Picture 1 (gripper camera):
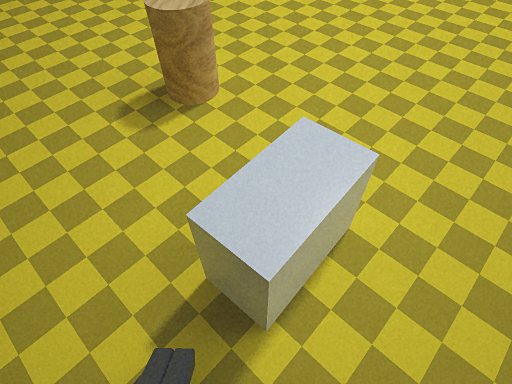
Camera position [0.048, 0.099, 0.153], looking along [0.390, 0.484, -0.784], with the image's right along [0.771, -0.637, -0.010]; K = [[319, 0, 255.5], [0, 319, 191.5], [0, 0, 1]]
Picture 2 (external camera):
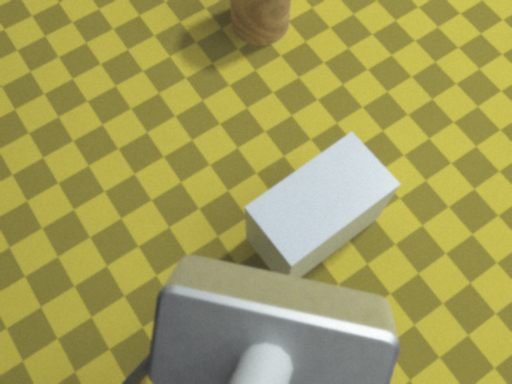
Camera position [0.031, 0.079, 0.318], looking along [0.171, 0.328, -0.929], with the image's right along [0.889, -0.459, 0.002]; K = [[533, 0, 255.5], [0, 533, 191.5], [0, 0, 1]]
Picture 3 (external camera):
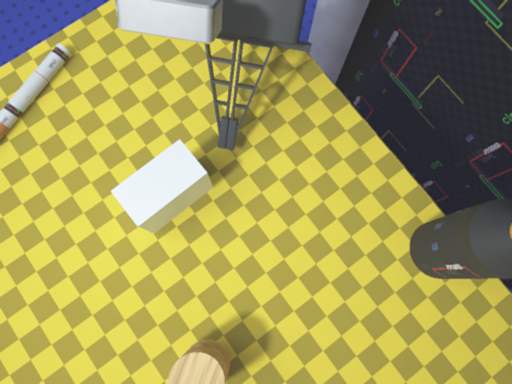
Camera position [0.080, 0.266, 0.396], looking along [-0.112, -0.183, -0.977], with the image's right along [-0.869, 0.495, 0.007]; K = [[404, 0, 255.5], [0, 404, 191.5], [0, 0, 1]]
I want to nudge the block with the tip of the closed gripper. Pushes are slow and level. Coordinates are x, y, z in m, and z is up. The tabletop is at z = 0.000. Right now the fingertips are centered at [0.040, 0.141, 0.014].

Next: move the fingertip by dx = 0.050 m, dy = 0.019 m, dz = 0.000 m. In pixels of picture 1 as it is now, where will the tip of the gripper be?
[245, 250]

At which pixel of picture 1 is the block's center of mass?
[285, 221]

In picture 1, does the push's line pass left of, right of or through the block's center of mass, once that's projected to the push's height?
Left of it

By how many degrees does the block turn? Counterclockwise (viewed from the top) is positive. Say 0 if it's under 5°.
-7

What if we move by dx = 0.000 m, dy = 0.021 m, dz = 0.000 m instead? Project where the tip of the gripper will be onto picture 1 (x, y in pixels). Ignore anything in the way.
[149, 314]
